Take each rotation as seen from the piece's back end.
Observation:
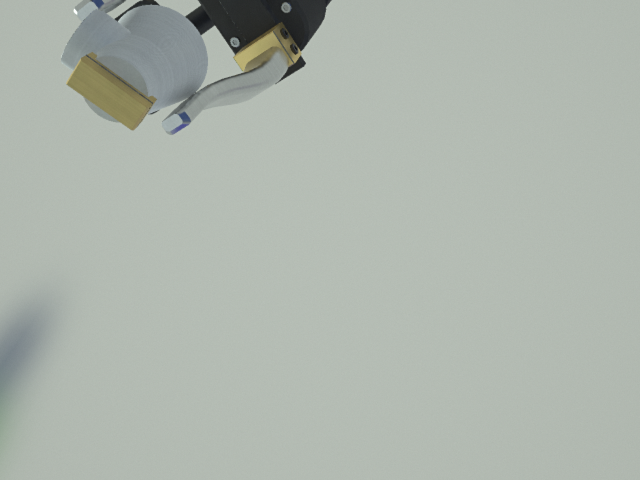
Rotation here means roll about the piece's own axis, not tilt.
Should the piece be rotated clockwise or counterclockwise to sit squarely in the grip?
counterclockwise
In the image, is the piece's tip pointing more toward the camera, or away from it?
toward
